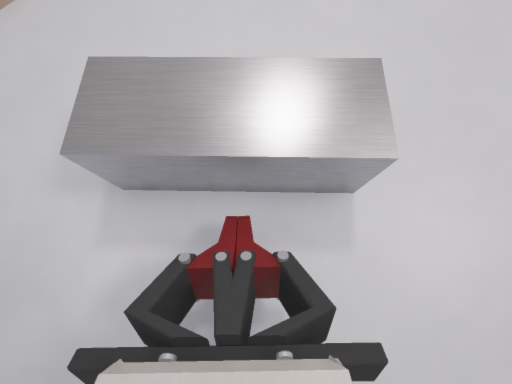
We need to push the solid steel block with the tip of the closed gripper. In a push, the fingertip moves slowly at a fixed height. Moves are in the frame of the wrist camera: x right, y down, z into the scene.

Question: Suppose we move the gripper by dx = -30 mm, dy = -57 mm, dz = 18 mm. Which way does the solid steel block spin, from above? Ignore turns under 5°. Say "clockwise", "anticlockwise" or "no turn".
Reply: clockwise
